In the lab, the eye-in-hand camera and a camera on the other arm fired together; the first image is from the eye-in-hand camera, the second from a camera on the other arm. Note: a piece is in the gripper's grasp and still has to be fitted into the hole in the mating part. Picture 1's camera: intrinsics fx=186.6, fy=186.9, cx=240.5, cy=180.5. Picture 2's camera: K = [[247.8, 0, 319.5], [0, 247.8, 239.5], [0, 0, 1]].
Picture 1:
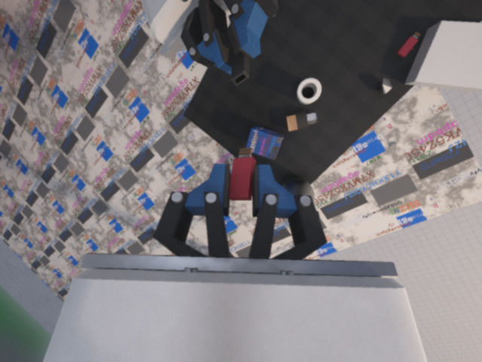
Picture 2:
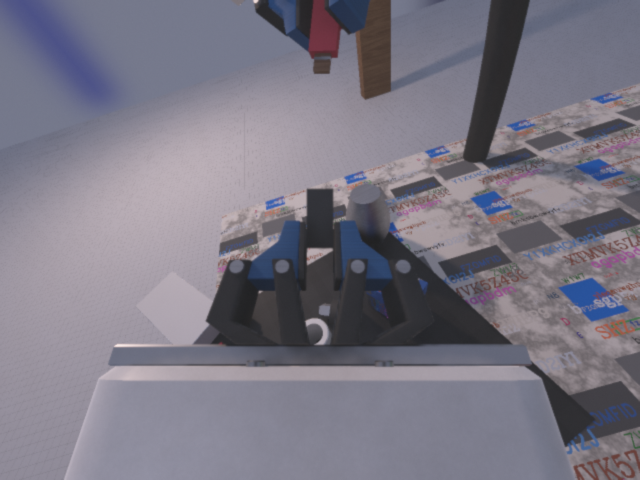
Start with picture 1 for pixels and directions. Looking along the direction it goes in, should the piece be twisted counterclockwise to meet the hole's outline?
Yes.
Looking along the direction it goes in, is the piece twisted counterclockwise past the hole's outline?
No.
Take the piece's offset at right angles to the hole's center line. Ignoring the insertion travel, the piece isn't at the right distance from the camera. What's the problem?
It's too far from the camera.
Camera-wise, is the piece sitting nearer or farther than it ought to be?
farther
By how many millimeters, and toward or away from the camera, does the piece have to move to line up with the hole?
7.2 mm toward the camera.
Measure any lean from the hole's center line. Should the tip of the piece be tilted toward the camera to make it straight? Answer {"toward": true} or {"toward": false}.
{"toward": false}
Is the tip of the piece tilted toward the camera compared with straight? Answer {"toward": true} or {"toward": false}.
{"toward": true}
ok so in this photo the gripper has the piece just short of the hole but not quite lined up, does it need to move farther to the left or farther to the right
farther to the left
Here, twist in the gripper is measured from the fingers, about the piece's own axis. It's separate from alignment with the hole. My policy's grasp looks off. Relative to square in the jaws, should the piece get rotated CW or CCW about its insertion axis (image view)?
CW
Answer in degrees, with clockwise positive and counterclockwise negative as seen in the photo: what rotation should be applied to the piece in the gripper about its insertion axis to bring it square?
+25°
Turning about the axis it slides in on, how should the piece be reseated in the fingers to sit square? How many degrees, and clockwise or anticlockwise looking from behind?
25 degrees clockwise
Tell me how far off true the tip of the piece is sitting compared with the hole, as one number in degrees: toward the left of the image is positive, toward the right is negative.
-5°
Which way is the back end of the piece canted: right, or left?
It's canted left.
